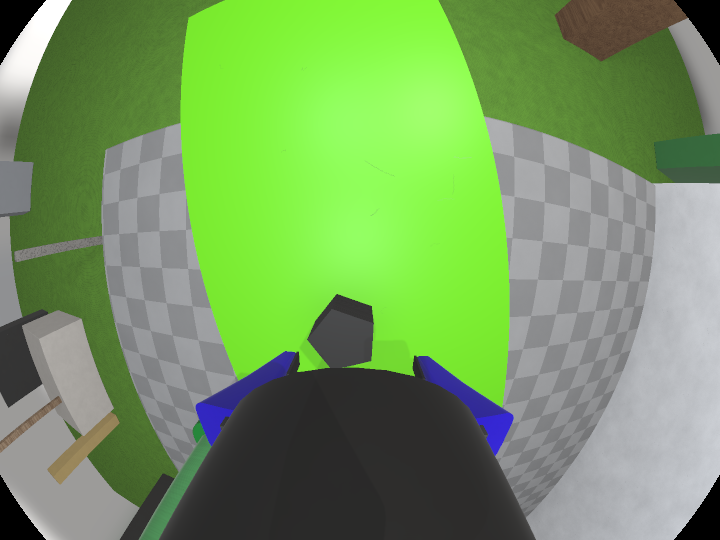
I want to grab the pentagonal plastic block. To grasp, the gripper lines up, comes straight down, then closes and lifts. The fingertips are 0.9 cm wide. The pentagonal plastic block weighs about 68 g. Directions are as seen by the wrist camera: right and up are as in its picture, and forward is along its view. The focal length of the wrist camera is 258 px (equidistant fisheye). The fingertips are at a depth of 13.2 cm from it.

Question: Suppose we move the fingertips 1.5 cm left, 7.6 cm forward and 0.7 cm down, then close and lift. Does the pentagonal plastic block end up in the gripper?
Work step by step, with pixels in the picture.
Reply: Open fingertips: [303, 335] and [376, 339]
Their height above the table: 2.5 cm
Way in: clear.
The fingers overlap it by 1.5 cm from their tips.
Width at the pads: 5.0 cm
Once gripped, the pads press on it about 20° from head-on.
Weight: about 68 g
Center of mass: [344, 331], 0.5 cm horizontally from the middle of where it's gripped
The pads can hold that.
Answer: Yes.
